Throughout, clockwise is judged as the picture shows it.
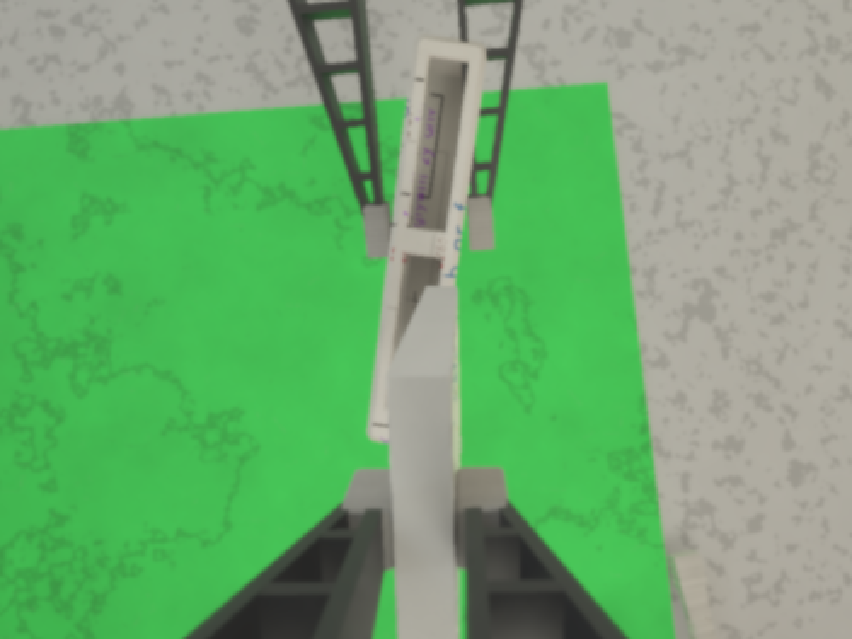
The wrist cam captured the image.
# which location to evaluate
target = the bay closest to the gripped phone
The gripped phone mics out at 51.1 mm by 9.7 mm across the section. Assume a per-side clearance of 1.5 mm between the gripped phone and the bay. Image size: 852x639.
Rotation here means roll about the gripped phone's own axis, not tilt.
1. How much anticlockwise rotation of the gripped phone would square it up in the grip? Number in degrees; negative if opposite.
0
